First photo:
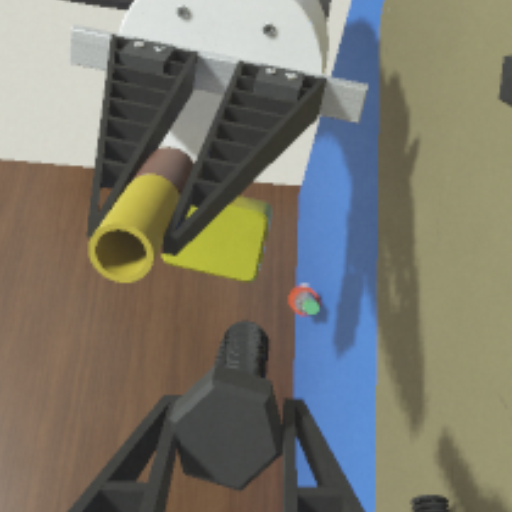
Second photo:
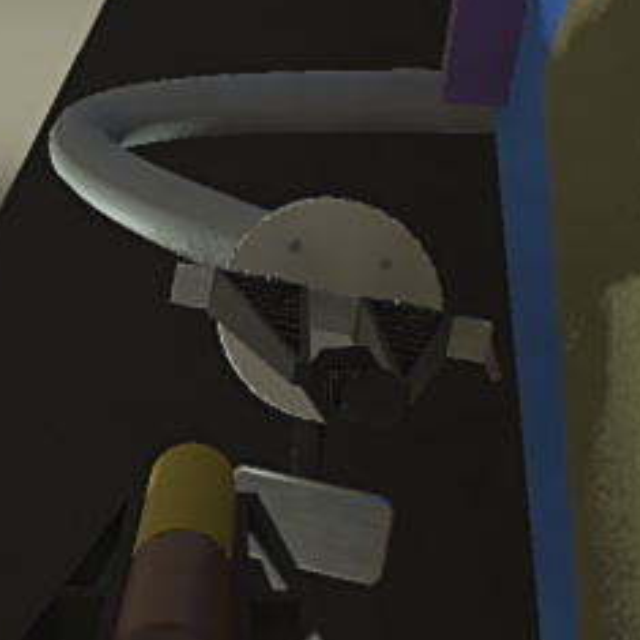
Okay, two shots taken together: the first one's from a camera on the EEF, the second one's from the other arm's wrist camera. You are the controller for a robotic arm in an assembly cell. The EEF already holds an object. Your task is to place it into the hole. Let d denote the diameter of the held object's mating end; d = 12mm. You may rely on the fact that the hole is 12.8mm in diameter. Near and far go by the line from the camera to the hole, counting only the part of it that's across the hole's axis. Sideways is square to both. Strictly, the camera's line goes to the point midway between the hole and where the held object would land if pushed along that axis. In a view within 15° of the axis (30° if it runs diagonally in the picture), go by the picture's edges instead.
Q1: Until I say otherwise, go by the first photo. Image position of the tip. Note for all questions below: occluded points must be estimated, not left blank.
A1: [245, 343]
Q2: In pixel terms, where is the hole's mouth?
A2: [120, 253]
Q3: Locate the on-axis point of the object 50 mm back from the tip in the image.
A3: [227, 429]
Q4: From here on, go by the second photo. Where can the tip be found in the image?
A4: [375, 398]
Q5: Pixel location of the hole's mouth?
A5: [193, 483]
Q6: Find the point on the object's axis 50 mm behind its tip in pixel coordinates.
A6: [345, 385]
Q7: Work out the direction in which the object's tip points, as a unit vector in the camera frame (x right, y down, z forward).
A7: [-0.03, -0.12, -0.99]
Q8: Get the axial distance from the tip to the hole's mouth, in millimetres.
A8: 1.6 mm
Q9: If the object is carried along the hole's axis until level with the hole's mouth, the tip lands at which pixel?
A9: [376, 401]
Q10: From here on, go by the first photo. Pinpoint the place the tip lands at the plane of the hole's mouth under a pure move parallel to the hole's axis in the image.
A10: [246, 339]
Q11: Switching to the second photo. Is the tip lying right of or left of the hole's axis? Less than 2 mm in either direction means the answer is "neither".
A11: Right
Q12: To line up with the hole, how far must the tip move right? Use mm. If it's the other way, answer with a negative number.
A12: -36.1
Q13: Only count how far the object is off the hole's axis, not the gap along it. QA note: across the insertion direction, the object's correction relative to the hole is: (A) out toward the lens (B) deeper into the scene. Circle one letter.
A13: B
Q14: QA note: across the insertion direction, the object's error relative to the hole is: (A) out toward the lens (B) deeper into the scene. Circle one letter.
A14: A
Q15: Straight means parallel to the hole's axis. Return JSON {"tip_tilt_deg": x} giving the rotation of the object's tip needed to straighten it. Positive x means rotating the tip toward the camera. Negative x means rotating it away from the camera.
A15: {"tip_tilt_deg": -16.1}
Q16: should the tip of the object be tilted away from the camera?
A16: yes
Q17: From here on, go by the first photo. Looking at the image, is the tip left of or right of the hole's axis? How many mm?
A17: Right, 36.6 mm
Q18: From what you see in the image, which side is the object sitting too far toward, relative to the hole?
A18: The right
